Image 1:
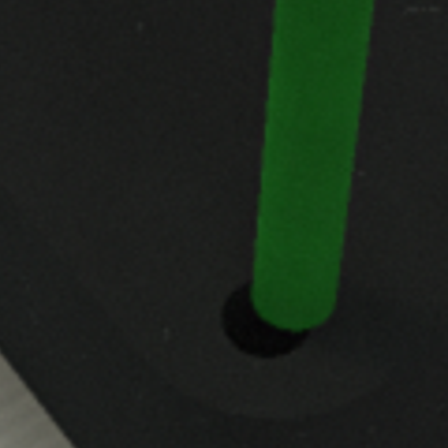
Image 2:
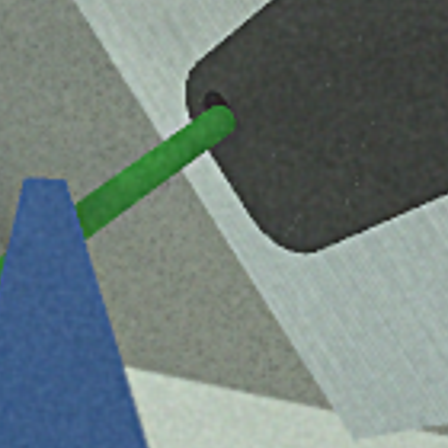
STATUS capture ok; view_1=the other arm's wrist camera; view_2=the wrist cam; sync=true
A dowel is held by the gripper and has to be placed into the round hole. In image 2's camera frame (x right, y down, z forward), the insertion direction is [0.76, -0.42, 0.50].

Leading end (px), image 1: [293, 295]
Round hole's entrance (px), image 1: [266, 318]
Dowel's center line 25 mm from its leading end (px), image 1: [320, 45]
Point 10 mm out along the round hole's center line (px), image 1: [272, 240]
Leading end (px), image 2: [221, 119]
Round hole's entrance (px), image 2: [216, 107]
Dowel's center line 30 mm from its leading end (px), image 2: [114, 197]
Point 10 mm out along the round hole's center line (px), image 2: [177, 129]
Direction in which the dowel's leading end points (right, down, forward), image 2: [0.68, -0.46, 0.57]
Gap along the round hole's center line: 0.5 mm
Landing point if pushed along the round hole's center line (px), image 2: [223, 118]
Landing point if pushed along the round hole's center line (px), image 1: [293, 299]
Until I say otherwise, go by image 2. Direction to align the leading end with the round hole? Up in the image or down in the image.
Up
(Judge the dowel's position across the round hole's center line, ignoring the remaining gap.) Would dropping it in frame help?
No
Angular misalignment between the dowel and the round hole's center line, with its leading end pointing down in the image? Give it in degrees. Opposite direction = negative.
-4
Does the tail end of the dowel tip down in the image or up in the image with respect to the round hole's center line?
Down
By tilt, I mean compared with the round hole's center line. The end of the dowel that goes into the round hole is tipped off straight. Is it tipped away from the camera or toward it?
away
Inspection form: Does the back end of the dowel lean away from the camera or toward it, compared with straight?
The back end leans 5° toward the camera.
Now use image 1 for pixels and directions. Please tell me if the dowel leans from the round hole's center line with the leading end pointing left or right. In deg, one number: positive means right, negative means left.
0
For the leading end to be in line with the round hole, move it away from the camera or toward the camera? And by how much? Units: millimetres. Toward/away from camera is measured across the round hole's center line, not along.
Toward, 1.7 mm
